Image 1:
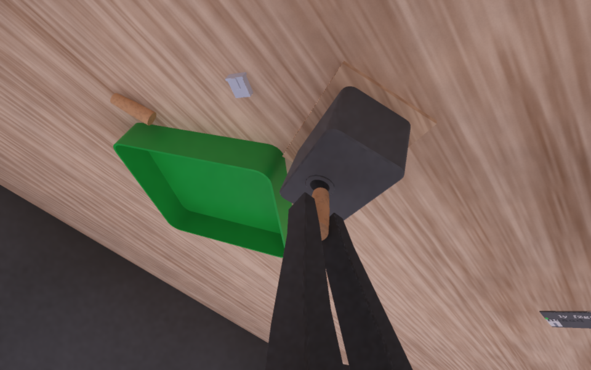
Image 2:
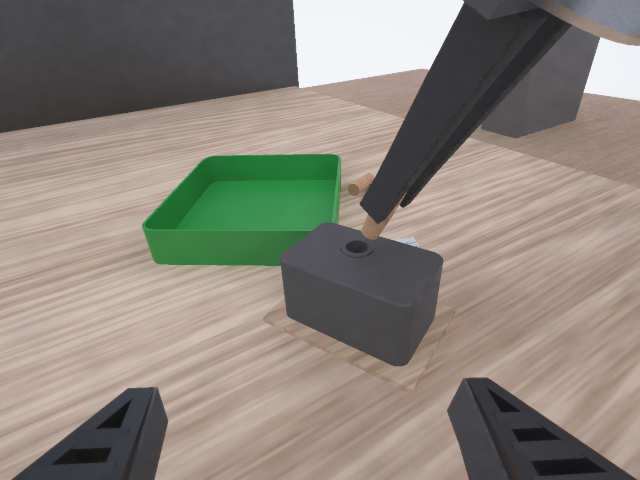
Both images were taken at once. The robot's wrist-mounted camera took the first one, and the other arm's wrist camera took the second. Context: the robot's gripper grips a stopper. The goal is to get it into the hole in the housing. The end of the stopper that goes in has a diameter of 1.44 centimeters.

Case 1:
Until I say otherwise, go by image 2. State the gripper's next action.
Swing the stopper's rear end 20.2° to the left and 10.4° further from the camera, pivoting on its tip. Move the stopper 8 mm to the left and 4 mm further from the camera. Then guide it straight in.
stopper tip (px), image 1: [320, 194]
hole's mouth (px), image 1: [319, 186]
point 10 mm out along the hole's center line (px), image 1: [316, 196]
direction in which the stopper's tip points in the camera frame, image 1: [0.15, -0.49, 0.86]
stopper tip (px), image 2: [369, 233]
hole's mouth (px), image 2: [357, 246]
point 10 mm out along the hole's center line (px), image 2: [357, 233]
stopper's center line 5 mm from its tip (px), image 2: [372, 227]
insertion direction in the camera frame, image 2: [0.04, 0.85, 0.53]
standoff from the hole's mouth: 13 mm
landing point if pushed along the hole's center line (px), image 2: [369, 250]
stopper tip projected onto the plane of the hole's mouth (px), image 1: [325, 180]
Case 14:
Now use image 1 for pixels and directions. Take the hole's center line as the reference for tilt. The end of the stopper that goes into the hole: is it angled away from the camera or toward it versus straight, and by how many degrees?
Away from the camera, 22.0°
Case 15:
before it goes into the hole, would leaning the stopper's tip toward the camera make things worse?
no
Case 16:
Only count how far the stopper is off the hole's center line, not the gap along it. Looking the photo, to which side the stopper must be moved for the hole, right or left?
Left
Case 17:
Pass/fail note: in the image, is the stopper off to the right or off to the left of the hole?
Off to the right
